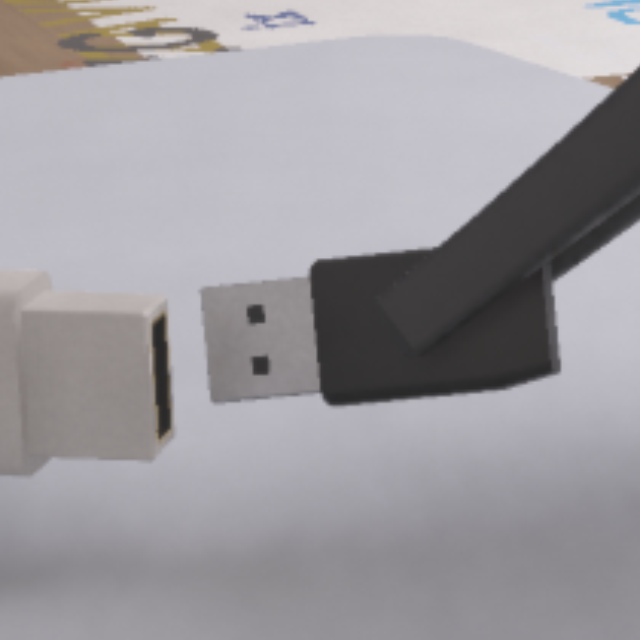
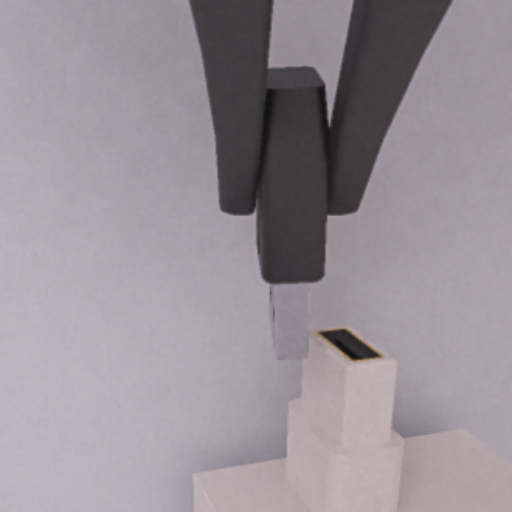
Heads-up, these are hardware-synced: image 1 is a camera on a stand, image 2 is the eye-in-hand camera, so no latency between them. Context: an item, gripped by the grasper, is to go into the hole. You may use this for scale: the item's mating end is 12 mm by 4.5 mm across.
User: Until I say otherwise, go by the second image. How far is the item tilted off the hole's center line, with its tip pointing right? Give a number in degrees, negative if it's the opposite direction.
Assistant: 1
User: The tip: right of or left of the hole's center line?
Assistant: Left
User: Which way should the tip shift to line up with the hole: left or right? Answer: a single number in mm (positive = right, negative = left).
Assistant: 9
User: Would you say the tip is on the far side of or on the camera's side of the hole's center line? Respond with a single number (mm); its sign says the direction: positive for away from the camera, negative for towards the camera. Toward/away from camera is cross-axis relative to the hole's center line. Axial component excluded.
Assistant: -5
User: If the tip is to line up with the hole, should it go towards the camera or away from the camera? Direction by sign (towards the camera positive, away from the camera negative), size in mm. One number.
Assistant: -5
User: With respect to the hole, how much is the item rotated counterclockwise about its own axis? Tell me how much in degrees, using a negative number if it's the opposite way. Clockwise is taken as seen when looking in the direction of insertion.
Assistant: -17
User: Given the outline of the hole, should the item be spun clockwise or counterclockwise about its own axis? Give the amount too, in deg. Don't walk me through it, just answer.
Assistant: Counterclockwise, 17°
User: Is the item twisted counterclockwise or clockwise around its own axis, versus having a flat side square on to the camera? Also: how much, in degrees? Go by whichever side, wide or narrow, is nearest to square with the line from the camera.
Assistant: Counterclockwise, 6°
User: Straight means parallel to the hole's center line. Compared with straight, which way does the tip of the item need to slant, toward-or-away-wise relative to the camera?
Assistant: Toward the camera
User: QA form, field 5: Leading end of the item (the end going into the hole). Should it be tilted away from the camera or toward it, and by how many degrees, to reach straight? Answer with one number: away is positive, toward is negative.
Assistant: -8°
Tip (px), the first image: [209, 345]
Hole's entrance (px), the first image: [161, 377]
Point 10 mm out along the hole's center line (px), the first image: [257, 380]
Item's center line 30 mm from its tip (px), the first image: [494, 316]
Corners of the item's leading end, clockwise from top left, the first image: [199, 287], [209, 289], [220, 403], [210, 403]
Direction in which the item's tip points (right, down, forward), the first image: [-0.99, 0.10, 0.14]
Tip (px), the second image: [288, 339]
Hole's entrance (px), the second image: [348, 344]
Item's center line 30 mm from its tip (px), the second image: [290, 127]
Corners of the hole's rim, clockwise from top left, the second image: [317, 332], [344, 328], [382, 357], [352, 361]
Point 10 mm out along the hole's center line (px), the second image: [353, 279]
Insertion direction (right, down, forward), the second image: [0.01, 0.91, 0.40]
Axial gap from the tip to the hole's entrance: 2 mm
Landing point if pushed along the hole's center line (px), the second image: [287, 353]
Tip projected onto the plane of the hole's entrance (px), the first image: [188, 345]
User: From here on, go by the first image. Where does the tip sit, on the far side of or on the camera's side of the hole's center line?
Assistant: Far side
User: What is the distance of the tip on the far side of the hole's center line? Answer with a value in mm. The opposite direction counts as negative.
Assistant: 9
